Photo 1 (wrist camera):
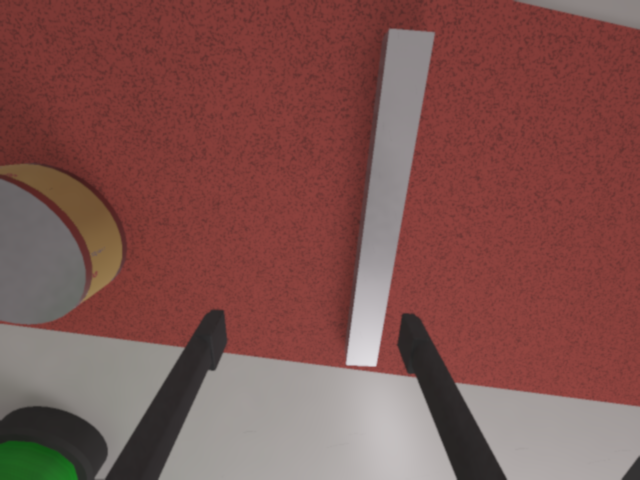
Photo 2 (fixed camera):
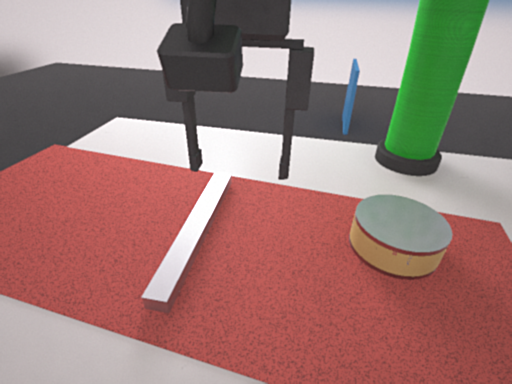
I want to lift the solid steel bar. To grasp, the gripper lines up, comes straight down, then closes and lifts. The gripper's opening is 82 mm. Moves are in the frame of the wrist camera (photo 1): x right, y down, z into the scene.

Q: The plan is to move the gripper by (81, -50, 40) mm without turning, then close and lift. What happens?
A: A finger hits the solid steel bar on the way in.

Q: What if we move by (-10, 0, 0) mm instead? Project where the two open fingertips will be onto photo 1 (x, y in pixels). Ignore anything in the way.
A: (206, 326) and (379, 329)

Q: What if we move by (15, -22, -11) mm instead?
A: (252, 283) and (440, 287)

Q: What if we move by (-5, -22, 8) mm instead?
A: (220, 277) and (383, 281)
